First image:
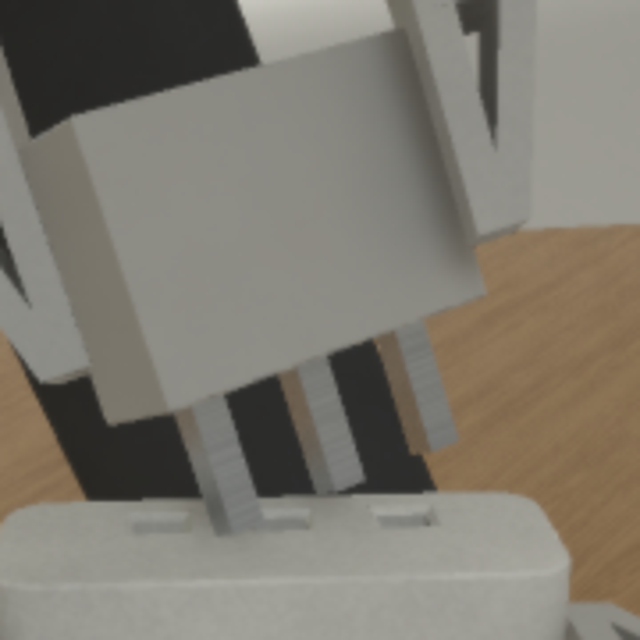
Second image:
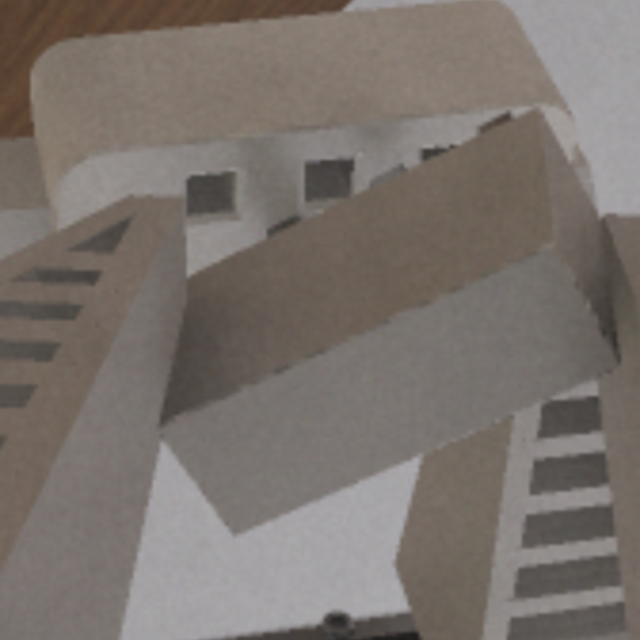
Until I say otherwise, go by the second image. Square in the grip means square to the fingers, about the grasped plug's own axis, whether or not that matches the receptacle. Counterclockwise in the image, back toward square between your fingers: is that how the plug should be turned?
No
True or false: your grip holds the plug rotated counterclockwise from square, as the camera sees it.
True
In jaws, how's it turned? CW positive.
-31°
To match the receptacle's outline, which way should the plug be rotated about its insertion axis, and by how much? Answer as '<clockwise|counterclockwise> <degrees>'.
clockwise 31
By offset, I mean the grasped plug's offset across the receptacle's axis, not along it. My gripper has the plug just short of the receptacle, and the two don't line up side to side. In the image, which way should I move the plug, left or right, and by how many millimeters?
Left, 5.9 mm
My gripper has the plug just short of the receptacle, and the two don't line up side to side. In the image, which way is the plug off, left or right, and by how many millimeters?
Right, 5.9 mm
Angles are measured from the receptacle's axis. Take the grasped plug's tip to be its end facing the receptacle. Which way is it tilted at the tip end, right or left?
right
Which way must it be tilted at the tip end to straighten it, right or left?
left
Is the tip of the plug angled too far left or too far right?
Too far right
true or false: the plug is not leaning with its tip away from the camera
false
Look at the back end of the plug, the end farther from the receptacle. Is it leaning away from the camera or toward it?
Toward it
